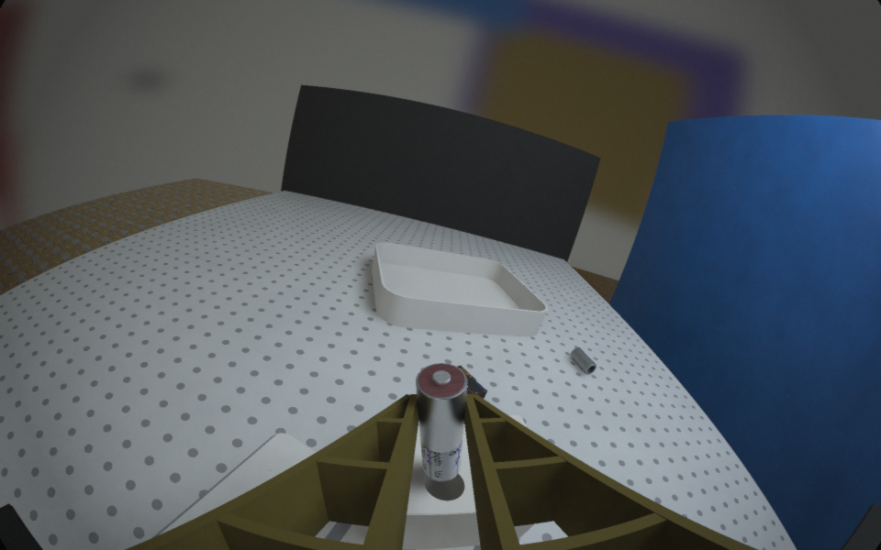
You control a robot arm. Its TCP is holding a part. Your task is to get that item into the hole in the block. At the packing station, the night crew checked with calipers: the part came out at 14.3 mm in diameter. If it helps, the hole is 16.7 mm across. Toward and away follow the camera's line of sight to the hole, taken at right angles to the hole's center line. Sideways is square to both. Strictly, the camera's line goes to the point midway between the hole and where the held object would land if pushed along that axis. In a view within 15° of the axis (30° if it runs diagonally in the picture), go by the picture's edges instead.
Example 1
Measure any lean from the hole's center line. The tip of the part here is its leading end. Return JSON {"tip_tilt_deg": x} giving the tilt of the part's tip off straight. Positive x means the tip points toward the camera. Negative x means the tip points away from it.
{"tip_tilt_deg": -11}
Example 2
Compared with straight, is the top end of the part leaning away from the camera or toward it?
Toward
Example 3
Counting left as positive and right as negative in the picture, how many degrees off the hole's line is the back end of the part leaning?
11°
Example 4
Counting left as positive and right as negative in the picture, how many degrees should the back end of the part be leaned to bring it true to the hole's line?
-11°
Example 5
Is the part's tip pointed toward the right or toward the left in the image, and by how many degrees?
Toward the right, 11°
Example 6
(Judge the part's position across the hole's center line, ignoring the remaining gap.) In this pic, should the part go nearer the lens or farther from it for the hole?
Nearer
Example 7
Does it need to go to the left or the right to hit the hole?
right
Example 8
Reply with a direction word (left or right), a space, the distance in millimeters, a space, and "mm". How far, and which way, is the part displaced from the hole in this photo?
left 4.0 mm
